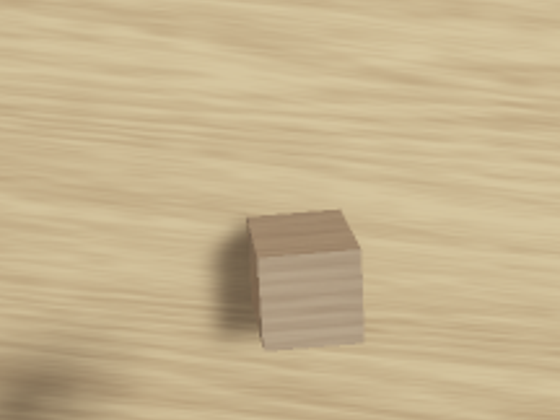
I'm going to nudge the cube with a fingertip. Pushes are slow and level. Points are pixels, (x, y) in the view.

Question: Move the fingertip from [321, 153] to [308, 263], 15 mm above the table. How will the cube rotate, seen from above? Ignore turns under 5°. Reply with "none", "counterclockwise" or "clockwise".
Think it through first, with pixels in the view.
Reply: In the view, it goes mostly down.
The center of mass is at [303, 277]. Projected to the push's height, it's at [307, 288].
The push's line passes through the center of mass.
Pushing down, through the center of mass, slides it with almost no turn.
Answer: none
